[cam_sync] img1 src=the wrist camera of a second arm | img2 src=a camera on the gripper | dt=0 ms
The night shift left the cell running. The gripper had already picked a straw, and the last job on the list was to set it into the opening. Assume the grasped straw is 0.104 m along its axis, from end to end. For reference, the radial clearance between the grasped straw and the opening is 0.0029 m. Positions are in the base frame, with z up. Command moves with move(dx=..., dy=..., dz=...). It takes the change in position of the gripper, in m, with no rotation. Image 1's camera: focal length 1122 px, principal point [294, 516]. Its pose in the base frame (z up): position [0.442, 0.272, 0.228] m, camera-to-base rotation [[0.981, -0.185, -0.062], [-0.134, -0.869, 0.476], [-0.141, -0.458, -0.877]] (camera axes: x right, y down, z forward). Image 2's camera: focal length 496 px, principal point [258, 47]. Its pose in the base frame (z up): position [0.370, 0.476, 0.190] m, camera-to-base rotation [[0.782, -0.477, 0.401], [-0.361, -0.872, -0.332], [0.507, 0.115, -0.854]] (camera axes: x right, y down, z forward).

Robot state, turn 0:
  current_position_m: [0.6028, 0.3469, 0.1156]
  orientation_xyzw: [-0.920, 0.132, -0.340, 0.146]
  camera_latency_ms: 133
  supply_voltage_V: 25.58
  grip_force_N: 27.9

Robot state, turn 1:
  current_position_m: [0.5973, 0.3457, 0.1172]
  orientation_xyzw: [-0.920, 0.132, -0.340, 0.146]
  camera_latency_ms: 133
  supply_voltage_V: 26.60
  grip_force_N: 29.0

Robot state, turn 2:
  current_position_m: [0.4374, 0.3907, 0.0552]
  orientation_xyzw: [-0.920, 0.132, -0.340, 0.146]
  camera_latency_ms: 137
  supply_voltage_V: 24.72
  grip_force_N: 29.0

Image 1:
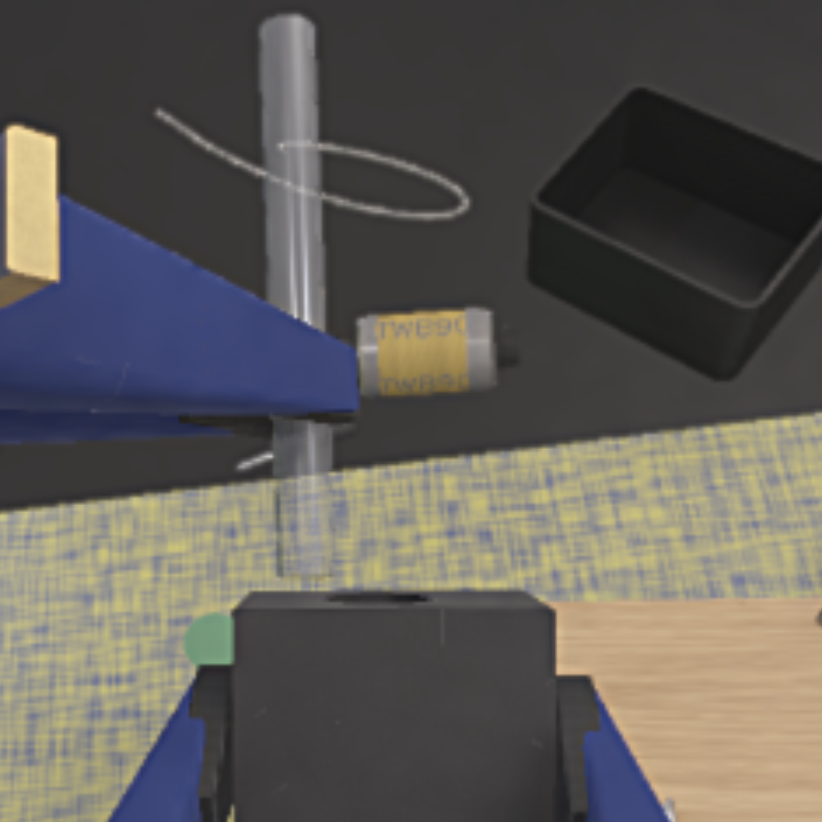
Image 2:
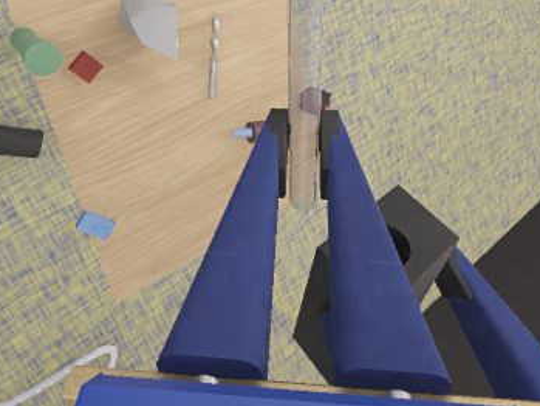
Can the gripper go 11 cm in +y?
move(dx=0.0000, dy=0.1100, dz=0.0000)
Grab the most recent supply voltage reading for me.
24.72 V
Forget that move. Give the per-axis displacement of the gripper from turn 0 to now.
[-0.1654, 0.0438, -0.0604]
